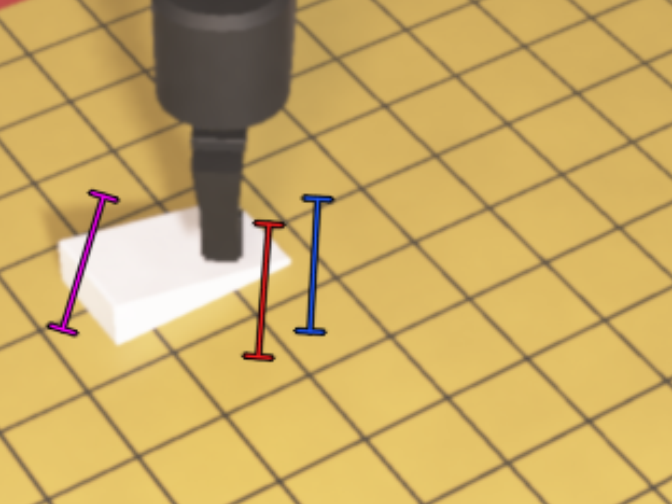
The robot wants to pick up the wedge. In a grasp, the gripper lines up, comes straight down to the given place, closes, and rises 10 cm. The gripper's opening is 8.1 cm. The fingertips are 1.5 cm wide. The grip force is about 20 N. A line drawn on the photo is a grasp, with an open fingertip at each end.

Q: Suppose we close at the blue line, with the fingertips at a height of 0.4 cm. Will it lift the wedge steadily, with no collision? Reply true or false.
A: false
